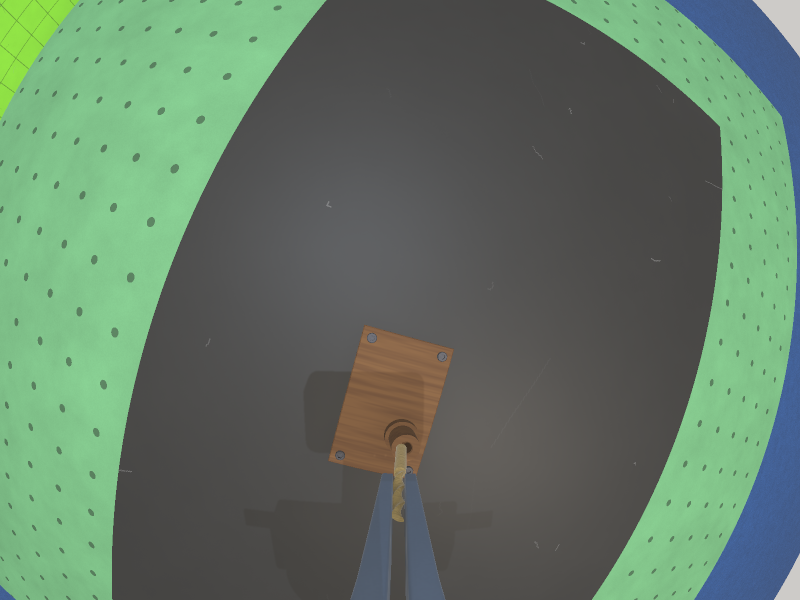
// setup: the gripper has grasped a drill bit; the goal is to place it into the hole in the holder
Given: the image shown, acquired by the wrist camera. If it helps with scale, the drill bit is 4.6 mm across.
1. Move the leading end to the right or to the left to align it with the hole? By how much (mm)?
1.9 mm right
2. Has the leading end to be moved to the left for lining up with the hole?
No
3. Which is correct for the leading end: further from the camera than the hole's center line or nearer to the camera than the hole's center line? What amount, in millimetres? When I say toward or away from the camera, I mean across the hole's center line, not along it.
5.4 mm nearer
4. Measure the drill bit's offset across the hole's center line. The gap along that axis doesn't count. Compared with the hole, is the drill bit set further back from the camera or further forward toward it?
Further forward
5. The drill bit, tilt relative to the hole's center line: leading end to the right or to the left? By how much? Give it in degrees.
8 deg right
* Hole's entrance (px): (405, 448)
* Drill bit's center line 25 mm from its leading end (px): (399, 472)
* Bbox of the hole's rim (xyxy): [399, 442, 412, 453]
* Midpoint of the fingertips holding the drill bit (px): (398, 489)
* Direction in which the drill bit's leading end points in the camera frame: [0.03, 0.01, 1.00]
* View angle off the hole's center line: 22 deg
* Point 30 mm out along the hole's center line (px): (415, 473)
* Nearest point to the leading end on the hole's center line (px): (409, 457)
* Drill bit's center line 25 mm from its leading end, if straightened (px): (408, 470)
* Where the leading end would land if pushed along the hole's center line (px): (398, 439)
